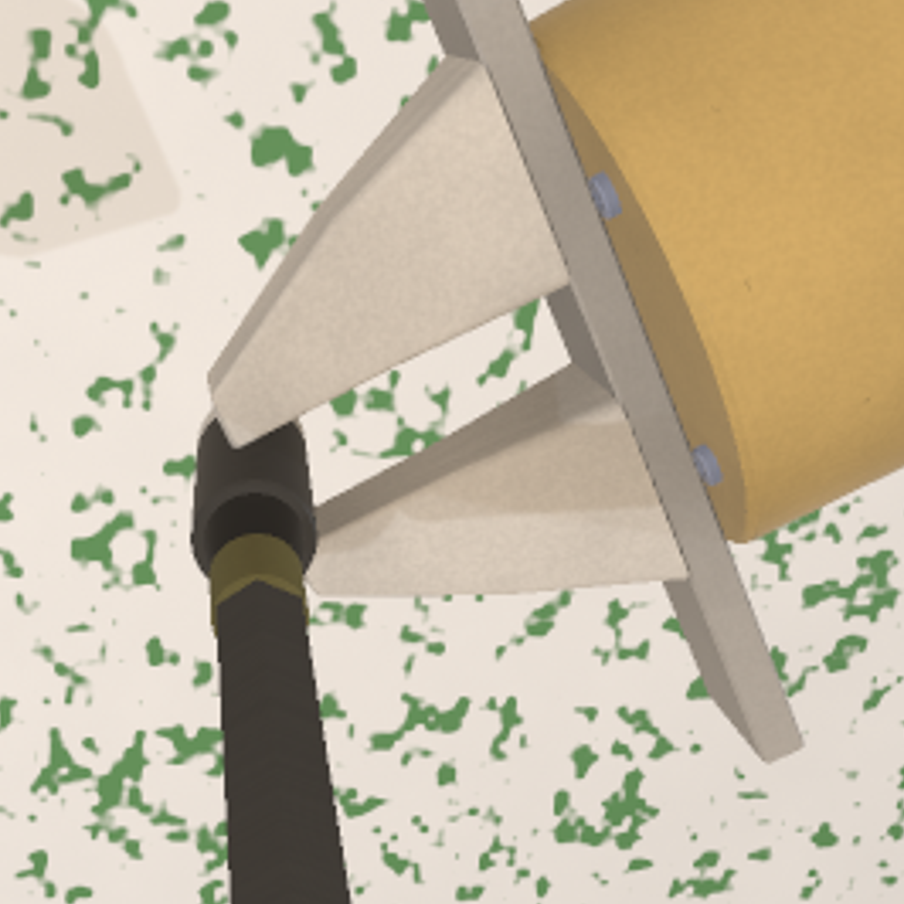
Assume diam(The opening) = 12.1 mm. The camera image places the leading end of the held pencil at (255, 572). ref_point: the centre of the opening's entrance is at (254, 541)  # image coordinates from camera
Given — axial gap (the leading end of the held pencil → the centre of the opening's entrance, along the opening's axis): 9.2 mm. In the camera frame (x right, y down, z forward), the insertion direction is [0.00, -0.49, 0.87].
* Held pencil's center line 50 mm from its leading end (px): (282, 835)
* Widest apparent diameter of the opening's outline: 101 px
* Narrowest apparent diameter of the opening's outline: 94 px
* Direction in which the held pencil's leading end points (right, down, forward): [-0.03, -0.53, 0.85]
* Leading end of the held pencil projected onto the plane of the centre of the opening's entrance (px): (254, 541)
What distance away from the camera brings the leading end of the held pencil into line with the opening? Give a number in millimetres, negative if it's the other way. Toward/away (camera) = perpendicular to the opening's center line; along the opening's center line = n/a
0.0
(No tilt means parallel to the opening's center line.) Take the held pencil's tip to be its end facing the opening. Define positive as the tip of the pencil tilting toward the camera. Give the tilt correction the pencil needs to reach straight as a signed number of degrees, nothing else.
-2
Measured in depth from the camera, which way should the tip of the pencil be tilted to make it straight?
Away from the camera
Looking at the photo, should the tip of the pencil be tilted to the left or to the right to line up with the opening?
To the right.
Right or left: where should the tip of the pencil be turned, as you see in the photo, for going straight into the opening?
right
